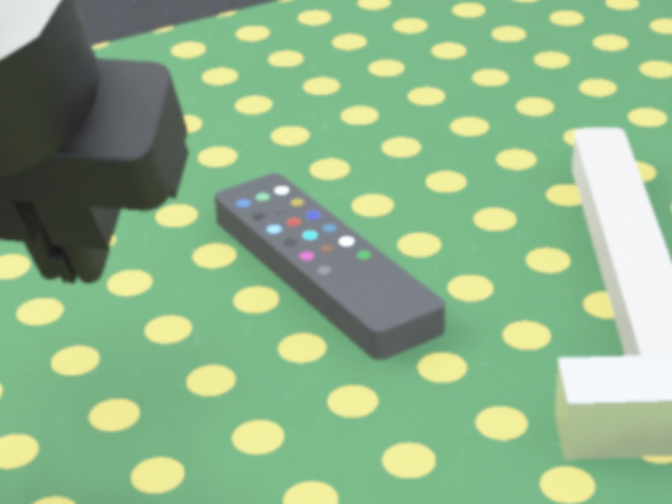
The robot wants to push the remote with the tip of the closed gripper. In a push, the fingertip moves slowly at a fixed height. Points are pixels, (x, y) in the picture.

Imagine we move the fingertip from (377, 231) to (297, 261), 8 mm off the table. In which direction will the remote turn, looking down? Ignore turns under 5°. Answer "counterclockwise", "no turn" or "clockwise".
counterclockwise
